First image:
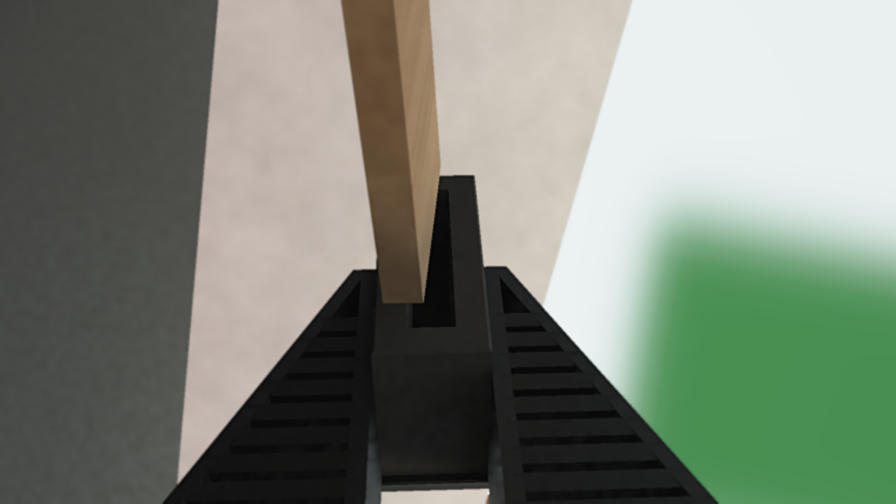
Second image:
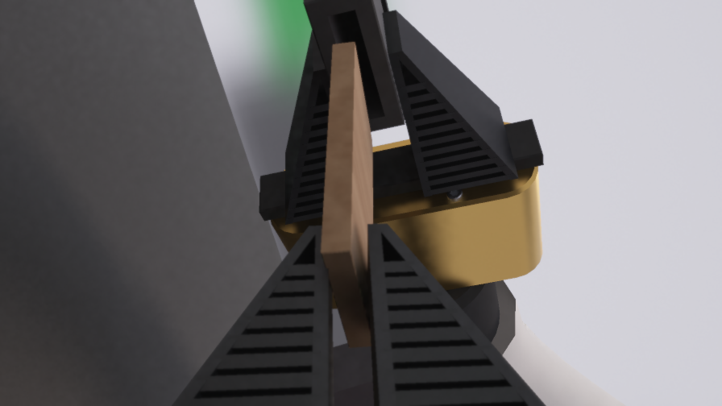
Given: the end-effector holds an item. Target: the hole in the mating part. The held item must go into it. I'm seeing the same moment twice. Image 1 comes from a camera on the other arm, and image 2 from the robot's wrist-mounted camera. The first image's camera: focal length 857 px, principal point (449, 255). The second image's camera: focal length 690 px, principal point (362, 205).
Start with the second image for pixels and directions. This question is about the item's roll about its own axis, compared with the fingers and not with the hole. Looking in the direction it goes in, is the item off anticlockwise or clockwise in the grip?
anticlockwise
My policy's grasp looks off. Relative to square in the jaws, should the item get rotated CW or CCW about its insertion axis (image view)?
CW
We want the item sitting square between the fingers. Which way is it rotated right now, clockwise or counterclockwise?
Right now it's rotated counterclockwise, by 8°.
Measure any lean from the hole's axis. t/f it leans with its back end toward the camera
false
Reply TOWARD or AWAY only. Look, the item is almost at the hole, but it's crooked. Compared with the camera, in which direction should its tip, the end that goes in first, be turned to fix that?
AWAY
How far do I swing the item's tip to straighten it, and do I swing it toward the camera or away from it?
2°, away from the camera
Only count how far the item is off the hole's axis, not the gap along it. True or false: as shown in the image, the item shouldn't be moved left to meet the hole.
True
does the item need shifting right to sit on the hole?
yes
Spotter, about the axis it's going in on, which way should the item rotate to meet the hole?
Counterclockwise
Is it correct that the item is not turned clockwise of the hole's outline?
No
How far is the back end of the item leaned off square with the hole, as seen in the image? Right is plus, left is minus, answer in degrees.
-2°
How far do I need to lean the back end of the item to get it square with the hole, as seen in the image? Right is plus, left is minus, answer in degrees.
2°
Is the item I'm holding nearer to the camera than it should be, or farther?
It's farther than it should be.
